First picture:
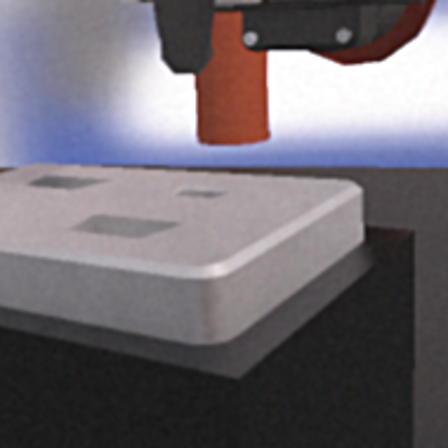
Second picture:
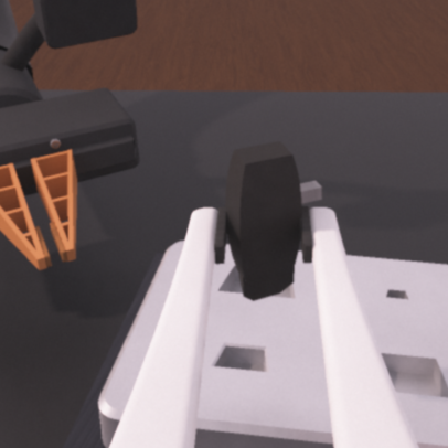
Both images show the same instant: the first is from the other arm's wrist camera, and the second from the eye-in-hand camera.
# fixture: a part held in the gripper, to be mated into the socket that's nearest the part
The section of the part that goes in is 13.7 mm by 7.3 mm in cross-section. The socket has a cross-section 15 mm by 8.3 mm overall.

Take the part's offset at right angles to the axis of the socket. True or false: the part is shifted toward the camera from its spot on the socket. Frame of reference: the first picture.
False
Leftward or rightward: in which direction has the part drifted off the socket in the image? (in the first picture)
Leftward
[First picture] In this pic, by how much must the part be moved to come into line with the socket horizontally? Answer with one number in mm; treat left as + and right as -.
-2 mm
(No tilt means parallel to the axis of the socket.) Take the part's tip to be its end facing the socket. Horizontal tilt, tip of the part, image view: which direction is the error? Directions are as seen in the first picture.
Left
